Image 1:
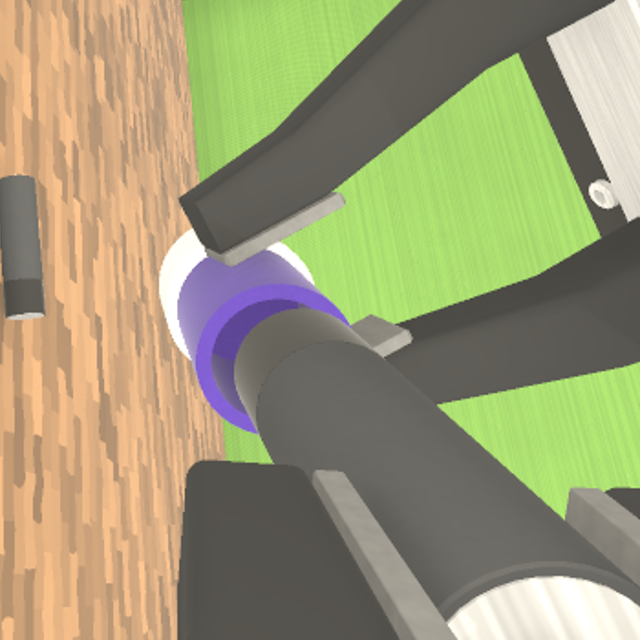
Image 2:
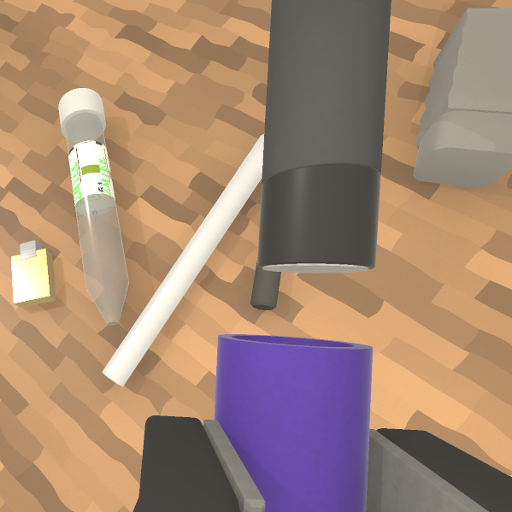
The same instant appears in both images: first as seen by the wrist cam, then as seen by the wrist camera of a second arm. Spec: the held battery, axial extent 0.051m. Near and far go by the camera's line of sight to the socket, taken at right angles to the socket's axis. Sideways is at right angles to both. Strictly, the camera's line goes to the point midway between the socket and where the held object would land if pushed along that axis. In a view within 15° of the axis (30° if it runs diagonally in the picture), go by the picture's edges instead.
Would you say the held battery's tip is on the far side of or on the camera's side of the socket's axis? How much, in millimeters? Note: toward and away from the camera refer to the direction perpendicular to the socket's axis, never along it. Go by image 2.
camera's side, 0.3 mm
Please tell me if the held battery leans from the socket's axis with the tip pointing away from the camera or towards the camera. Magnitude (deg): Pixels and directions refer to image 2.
away, 0.8 degrees
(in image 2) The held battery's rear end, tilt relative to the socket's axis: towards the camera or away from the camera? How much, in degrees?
towards, 0.8 degrees
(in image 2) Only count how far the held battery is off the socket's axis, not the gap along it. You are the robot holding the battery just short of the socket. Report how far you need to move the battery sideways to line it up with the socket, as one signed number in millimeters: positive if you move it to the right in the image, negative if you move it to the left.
-2.5 mm
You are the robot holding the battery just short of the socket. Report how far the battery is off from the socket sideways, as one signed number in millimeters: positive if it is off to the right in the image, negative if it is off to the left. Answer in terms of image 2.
+2.5 mm
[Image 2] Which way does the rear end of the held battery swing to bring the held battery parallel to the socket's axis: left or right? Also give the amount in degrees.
left, 0.6 degrees
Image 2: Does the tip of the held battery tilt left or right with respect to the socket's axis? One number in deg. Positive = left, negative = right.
+0.6
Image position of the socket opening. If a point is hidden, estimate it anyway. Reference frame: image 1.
(276, 361)
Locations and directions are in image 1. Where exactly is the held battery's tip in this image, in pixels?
(298, 370)
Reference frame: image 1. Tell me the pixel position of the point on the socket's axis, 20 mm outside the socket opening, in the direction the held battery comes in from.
(319, 428)
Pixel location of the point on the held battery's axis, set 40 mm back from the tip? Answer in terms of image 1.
(460, 580)
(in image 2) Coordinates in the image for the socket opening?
(289, 340)
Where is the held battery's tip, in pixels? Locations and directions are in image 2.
(312, 269)
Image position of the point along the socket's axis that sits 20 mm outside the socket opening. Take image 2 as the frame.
(295, 200)
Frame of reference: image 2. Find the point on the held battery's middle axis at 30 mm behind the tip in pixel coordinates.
(324, 52)
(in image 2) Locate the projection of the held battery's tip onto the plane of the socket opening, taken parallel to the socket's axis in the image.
(309, 342)
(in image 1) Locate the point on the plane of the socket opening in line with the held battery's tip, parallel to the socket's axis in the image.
(278, 341)
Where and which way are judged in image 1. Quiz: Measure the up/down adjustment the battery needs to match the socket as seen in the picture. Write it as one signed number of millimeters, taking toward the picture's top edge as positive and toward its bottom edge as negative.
-2.5 mm
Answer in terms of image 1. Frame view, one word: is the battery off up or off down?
up
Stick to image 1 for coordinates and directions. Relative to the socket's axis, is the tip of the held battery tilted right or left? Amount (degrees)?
left, 0.8 degrees
